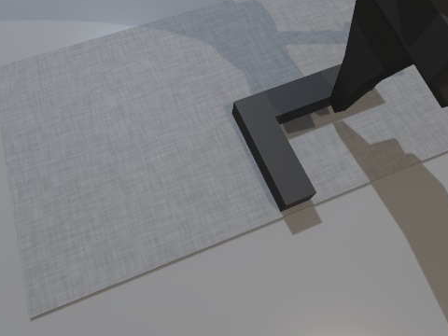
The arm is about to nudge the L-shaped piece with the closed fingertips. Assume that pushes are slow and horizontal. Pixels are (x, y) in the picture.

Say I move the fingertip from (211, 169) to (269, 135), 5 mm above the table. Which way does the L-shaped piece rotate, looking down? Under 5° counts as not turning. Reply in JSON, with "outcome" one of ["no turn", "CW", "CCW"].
{"outcome": "no turn"}
